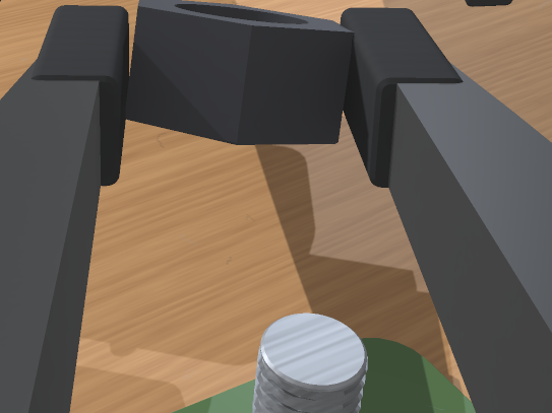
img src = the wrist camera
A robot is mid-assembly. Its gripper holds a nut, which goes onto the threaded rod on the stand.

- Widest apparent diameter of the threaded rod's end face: 102 px
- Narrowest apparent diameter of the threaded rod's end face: 69 px
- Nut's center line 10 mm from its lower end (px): [237, 42]
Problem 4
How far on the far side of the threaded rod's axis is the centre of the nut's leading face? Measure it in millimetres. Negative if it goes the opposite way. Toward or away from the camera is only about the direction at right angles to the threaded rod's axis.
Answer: -3.6
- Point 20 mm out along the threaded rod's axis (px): [329, 235]
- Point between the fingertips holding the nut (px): [233, 52]
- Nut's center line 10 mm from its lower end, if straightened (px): [232, 49]
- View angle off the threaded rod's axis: 48 deg
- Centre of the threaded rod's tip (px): [313, 347]
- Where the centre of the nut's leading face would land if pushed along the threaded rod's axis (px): [209, 350]
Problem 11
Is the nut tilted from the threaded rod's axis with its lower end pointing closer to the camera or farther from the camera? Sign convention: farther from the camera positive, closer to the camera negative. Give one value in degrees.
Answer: -20
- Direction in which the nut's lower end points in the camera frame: [-0.12, 0.99, 0.11]
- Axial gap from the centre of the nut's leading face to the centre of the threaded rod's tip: 38.3 mm
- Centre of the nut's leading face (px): [227, 120]
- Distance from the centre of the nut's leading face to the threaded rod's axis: 15.2 mm
